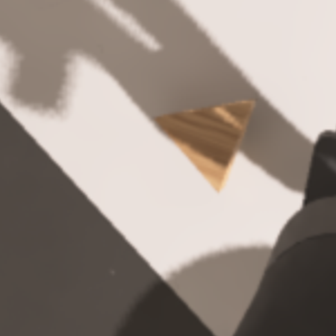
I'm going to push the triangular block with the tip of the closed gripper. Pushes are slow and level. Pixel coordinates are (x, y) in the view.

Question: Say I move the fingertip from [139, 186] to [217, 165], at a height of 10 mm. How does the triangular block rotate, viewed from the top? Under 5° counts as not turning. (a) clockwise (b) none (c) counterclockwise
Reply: c
